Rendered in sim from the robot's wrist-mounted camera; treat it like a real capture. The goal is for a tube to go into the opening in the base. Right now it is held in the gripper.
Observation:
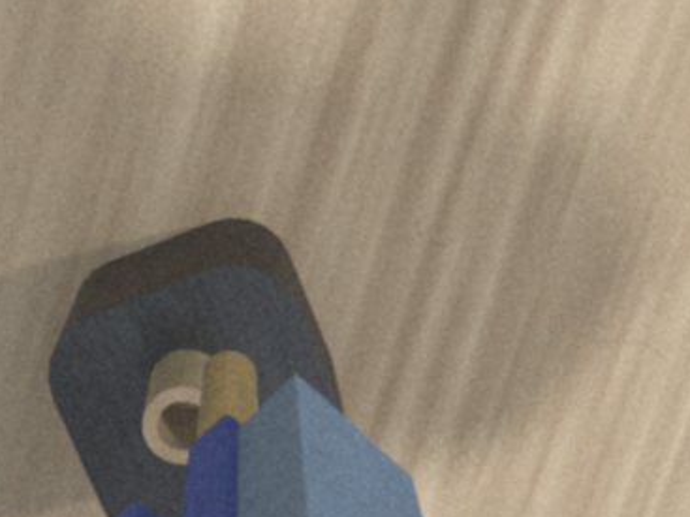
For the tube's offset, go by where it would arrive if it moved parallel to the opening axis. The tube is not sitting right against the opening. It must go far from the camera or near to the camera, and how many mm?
Far from the camera, by 10.3 mm.
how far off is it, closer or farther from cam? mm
closer, 10.3 mm
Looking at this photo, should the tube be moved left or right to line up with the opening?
It should be moved left.
